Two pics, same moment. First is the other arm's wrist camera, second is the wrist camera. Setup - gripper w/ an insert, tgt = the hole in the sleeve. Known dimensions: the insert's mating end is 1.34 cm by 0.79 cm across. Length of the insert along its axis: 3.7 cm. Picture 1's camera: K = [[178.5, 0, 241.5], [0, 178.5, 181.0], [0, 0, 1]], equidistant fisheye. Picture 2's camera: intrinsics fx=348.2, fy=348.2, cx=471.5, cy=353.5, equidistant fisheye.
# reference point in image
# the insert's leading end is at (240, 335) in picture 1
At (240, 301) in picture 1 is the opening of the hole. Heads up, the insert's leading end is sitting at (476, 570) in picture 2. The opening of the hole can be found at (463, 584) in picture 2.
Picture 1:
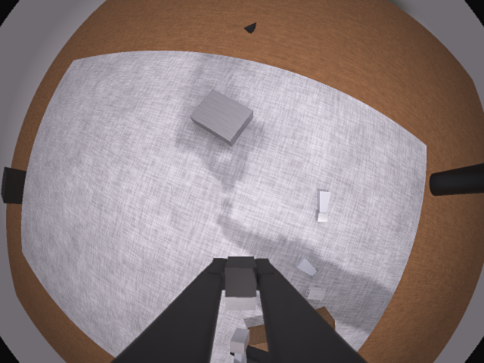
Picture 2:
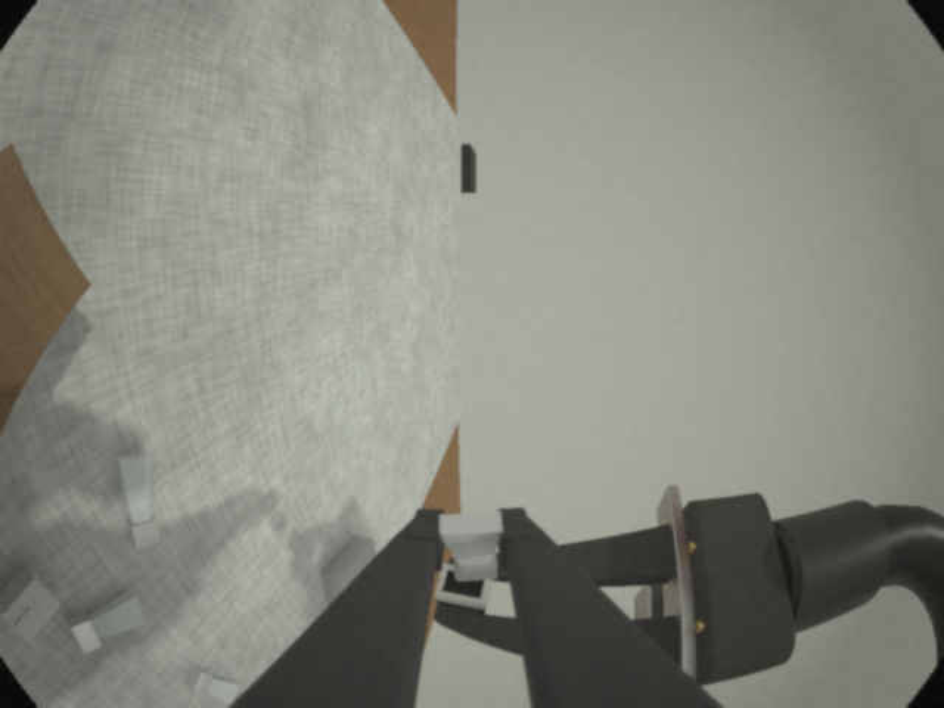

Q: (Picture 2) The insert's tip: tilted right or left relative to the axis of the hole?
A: right
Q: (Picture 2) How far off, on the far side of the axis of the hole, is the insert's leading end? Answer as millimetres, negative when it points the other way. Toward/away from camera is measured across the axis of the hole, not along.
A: -1.2
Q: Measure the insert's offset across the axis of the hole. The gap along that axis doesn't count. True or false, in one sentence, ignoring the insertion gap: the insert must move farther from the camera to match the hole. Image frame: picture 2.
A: True, it must move farther from the camera.
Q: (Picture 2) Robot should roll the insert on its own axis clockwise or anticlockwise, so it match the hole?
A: clockwise
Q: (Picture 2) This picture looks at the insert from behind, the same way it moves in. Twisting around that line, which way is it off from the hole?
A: Counterclockwise.
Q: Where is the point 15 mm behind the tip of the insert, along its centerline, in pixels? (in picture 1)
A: (239, 351)
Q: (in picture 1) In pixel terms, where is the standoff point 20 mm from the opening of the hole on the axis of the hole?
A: (240, 328)
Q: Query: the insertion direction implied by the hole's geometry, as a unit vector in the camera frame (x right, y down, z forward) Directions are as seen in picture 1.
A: [0.01, -0.99, 0.15]
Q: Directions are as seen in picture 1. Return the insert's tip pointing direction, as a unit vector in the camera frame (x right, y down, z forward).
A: [0.02, -0.99, 0.11]
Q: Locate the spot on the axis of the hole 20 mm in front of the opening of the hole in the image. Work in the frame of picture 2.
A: (462, 568)
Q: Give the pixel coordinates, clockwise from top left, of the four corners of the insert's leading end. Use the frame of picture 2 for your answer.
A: (457, 561), (494, 559), (495, 578), (457, 581)
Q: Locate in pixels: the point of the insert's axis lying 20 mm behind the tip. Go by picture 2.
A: (473, 548)
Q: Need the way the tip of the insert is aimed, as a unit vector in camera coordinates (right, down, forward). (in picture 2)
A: [0.05, 0.82, 0.58]
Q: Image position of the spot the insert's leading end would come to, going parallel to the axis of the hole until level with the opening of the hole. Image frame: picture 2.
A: (476, 586)
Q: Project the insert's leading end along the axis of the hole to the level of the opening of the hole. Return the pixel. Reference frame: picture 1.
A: (240, 305)
